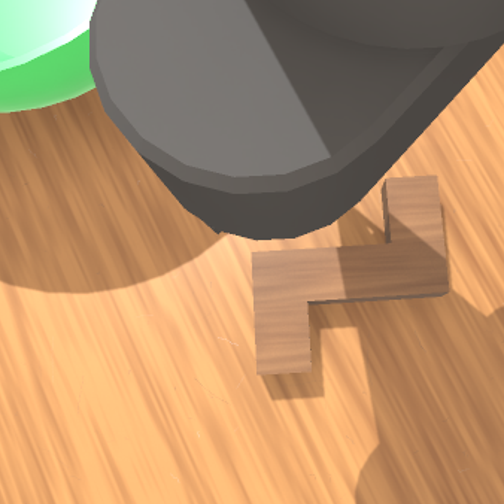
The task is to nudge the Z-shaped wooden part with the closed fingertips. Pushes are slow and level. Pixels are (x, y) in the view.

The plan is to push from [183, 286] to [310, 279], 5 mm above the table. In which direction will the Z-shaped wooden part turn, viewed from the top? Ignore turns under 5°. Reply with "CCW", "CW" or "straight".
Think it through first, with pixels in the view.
In the view, it goes mostly right.
The center of mass is at [348, 275].
The push's line passes through the center of mass.
Pushing right, through the center of mass, slides it with almost no turn.
Answer: straight
